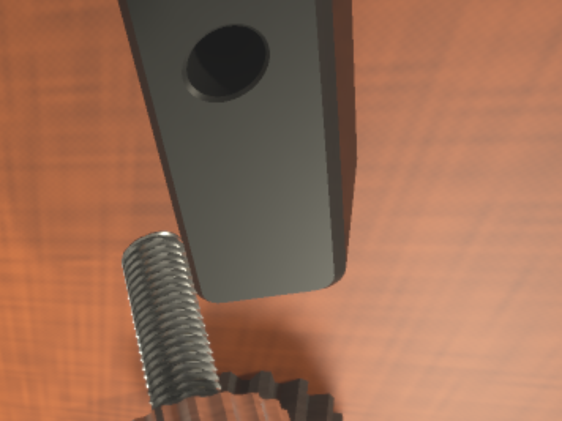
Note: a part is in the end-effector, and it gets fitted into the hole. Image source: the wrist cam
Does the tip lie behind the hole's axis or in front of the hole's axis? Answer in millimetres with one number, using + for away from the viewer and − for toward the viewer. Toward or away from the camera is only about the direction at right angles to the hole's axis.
13.1
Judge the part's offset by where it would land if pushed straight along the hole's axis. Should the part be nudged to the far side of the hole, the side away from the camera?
No
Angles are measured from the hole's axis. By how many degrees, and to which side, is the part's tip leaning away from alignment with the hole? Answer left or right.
19.5 degrees, left
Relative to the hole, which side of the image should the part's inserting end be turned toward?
Right
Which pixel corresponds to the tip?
(151, 252)
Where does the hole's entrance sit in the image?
(224, 65)
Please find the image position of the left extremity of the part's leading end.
(121, 256)
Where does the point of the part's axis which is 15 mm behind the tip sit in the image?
(172, 342)
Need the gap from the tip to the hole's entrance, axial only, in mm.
19.0
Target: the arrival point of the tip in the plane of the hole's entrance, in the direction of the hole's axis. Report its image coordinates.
(174, 156)
